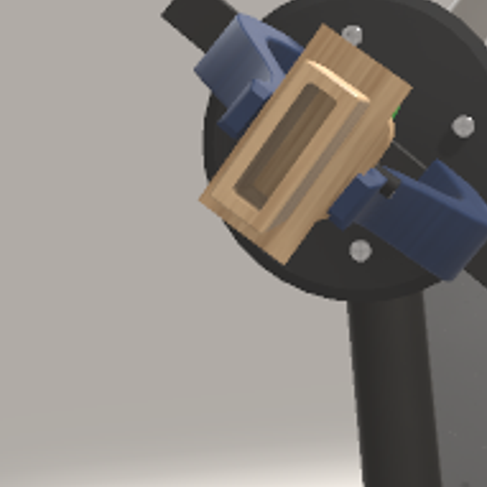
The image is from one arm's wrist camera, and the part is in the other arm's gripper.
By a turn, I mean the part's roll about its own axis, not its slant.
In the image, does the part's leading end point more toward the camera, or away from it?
toward
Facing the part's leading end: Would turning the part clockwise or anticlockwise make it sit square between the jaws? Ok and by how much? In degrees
4 degrees clockwise
